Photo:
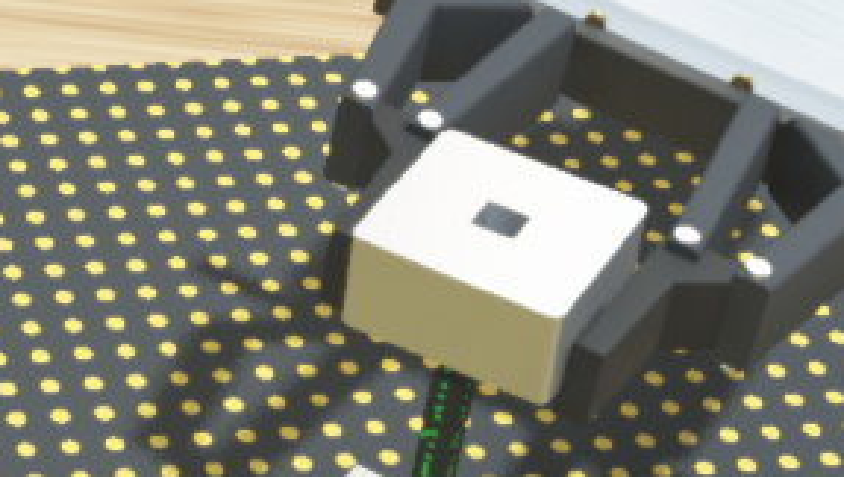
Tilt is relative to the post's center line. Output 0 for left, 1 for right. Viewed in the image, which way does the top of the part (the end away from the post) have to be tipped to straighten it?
1
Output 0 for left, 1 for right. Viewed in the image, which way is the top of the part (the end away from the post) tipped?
0
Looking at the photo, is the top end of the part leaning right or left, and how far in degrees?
Left, 2.5°
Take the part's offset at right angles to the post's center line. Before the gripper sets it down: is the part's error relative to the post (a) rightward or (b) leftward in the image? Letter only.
a
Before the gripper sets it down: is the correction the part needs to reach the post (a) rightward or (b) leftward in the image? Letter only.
b
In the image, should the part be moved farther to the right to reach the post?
No
